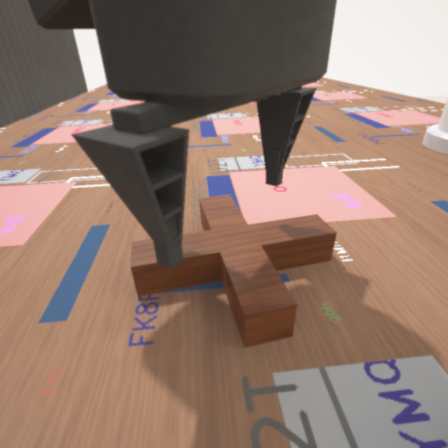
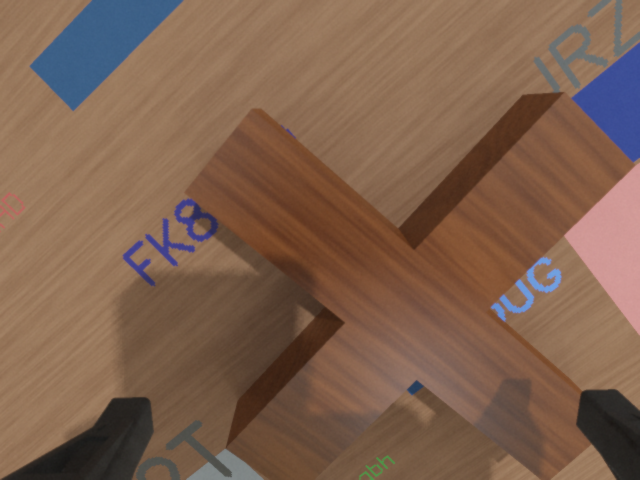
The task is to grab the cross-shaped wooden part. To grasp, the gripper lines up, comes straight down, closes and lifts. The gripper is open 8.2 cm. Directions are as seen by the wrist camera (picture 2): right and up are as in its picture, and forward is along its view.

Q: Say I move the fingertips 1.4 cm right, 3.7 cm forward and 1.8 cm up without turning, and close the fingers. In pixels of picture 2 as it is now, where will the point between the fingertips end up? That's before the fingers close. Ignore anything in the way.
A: [404, 294]

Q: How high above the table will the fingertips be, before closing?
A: 0.5 cm

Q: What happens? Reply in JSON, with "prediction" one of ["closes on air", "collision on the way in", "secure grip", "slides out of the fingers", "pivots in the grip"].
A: {"prediction": "secure grip"}

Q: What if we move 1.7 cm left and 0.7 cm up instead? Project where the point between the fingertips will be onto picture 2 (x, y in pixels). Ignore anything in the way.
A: [278, 375]
